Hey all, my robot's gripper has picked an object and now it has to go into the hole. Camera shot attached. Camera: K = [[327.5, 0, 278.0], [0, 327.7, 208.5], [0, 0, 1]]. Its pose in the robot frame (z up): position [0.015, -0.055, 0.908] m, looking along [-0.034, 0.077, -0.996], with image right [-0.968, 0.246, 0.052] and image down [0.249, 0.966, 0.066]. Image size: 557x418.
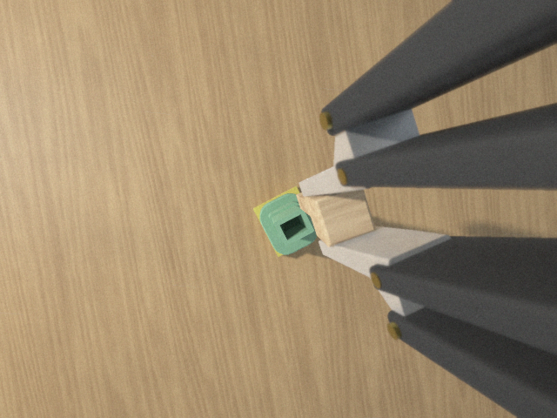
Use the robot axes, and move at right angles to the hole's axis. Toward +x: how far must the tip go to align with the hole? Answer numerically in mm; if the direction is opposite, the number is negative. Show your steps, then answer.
Move to the right ≈ -7.8 mm, along [-0.97, 0.25, 0.00]
Move toward the bottom of the picture ≈ 18.8 mm, along [0.25, 0.97, 0.00]
x: -7.8 × -0.97 + 18.8 × 0.25 = 12.3 mm
Answer: 12.3
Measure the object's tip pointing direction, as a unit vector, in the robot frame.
[0.01, -0.05, -1.00]
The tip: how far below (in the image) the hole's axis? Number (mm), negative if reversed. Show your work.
Tip at [308, 197], hole at [294, 227]
Gap along the axis ≈ 8.5 mm
Pushed straight in, it lands at [306, 197]
Its miss has a component of 29.7 px toward the top of the picture
Scale that way ≈ 1.58 px/mm
Offset = 29.7 / 1.58 = 18.8 mm
Answer: -18.8
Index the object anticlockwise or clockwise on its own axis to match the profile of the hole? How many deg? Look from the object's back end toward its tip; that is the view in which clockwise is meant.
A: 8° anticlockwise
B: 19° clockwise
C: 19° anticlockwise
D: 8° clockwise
A
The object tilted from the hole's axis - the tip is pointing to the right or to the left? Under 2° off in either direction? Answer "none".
none
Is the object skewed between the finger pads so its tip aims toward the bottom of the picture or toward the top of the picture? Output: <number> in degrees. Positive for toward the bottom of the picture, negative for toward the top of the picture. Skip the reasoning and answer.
-3
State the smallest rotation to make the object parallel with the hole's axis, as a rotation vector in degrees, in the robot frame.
[3, 1, 0]
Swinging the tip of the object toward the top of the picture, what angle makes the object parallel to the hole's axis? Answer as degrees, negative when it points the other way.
-3
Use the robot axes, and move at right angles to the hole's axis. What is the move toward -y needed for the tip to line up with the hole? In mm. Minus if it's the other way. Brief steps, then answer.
Move to the right ≈ -7.8 mm, along [-0.97, 0.25, 0.00]
Move toward the bottom of the picture ≈ 18.8 mm, along [0.25, 0.97, 0.00]
y: -7.8 × 0.25 + 18.8 × 0.97 = 16.3 mm
Answer: -16.3
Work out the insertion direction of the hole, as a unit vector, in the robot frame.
[0.00, 0.00, -1.00]
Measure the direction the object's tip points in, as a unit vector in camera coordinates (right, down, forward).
[-0.08, -0.11, 0.99]
